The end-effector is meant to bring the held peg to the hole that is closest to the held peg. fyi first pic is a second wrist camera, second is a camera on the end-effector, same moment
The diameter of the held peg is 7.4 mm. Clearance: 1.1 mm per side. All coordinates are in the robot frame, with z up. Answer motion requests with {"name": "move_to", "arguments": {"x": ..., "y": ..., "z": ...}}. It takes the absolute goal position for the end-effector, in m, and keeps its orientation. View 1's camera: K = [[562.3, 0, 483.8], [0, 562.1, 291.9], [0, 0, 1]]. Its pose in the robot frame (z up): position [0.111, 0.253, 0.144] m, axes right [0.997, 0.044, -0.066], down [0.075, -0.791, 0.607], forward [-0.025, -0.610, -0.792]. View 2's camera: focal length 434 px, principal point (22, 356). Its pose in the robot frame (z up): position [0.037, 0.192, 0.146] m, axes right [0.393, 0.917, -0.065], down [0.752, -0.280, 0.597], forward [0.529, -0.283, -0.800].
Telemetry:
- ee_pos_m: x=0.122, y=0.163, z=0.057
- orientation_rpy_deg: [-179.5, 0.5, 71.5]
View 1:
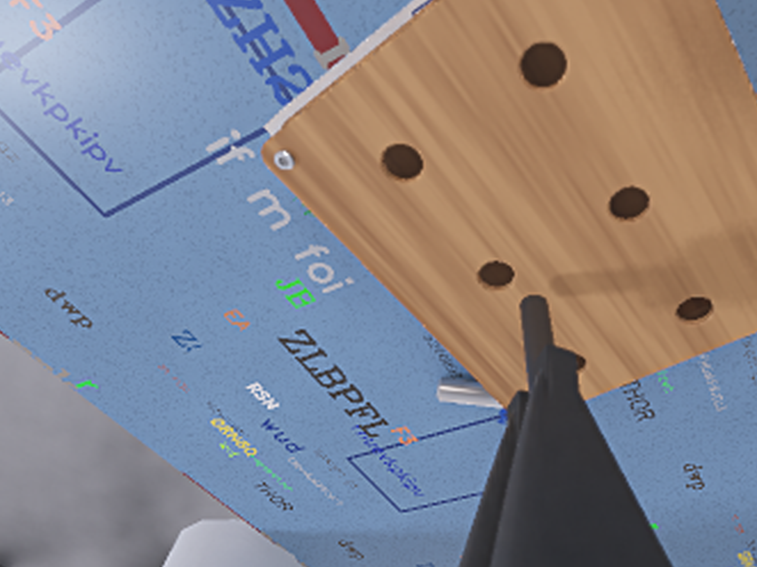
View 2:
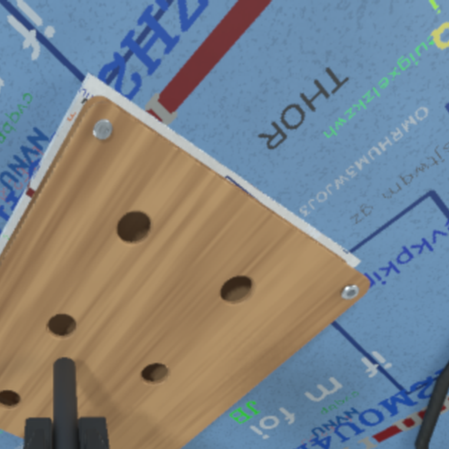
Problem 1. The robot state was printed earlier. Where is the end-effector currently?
x=0.122, y=0.163, z=0.057

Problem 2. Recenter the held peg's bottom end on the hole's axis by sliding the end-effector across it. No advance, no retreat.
{"name": "move_to", "arguments": {"x": 0.112, "y": 0.166, "z": 0.057}}
